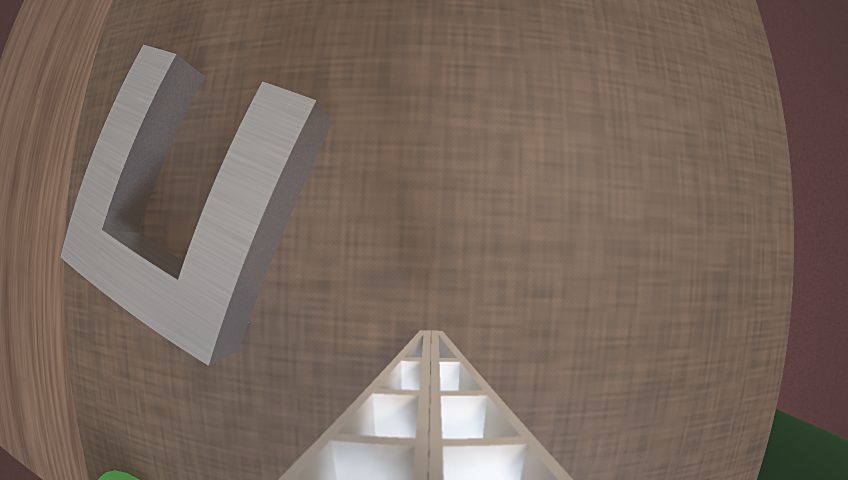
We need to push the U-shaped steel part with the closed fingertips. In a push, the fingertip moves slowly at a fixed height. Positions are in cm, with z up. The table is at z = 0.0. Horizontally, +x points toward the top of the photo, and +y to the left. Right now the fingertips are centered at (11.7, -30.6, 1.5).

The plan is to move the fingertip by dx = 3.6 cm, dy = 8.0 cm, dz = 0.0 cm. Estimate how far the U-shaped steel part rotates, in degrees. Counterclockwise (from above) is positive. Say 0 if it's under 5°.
0

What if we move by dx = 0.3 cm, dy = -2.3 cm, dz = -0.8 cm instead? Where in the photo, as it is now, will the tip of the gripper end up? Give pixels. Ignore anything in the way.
(494, 327)

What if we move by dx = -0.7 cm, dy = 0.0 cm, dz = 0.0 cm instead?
(430, 359)

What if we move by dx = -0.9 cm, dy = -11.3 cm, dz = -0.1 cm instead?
(700, 345)
